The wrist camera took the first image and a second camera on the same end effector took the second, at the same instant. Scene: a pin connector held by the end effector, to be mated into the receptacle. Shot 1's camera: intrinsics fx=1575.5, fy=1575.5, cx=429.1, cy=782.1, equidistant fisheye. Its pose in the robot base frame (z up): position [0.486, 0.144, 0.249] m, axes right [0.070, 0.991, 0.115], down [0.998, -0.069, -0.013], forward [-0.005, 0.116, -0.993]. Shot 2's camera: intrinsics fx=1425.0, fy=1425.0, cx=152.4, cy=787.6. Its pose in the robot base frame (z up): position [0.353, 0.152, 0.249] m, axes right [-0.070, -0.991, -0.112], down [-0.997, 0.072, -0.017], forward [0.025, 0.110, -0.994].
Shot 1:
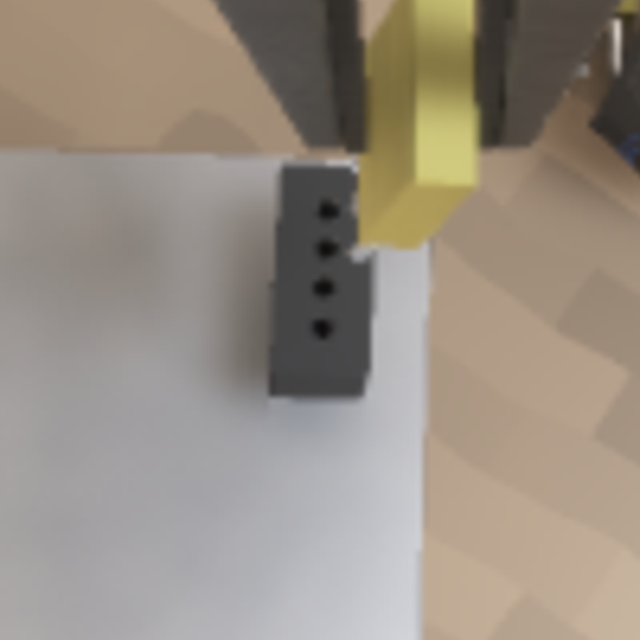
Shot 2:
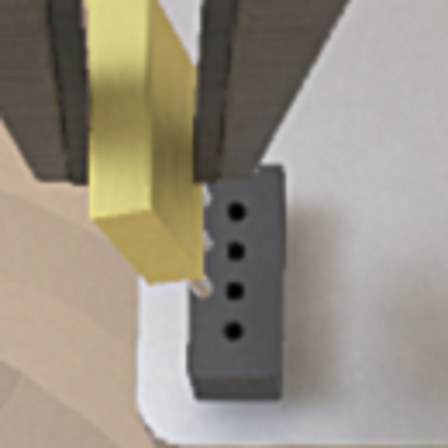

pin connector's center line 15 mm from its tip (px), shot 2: (162, 163)
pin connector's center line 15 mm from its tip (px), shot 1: (400, 134)
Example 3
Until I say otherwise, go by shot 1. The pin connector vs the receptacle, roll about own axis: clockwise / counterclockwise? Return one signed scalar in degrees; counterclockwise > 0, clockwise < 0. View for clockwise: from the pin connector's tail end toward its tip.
+2.1
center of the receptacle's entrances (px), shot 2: (235, 270)
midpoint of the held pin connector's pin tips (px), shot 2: (202, 221)
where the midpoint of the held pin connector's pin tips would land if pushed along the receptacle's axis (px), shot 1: (346, 251)
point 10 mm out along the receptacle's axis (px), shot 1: (329, 238)
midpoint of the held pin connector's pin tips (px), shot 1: (358, 187)
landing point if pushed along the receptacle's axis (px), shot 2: (215, 288)
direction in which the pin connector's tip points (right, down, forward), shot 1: [-0.31, 0.01, 0.95]
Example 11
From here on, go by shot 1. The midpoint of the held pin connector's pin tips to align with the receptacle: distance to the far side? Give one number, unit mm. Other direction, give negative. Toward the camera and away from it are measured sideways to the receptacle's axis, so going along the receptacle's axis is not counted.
-2.6
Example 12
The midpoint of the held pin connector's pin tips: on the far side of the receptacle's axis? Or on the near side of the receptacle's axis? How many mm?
2.6 mm to the far side
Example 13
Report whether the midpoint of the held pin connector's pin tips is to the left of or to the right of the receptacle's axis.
right
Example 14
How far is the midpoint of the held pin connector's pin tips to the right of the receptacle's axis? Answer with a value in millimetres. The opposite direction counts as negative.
+2.2
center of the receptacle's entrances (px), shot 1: (324, 267)
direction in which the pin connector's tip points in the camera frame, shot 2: [0.31, 0.02, 0.95]
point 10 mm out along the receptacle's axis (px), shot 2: (231, 238)
